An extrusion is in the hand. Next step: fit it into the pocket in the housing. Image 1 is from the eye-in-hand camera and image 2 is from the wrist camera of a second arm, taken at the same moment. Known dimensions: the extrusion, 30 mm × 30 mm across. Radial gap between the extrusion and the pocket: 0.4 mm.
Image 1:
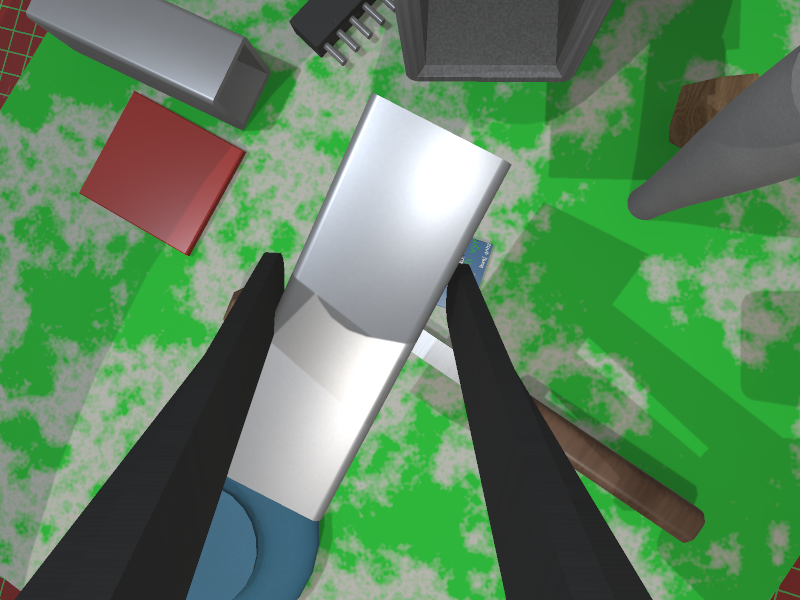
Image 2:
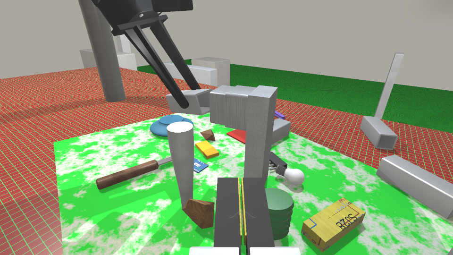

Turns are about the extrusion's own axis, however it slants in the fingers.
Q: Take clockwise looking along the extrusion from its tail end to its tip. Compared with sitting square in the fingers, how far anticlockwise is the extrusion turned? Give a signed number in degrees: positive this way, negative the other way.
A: +11
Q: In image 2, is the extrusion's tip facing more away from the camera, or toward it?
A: Toward
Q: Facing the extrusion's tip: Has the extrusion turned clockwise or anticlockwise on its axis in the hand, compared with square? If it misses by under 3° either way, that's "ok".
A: Clockwise
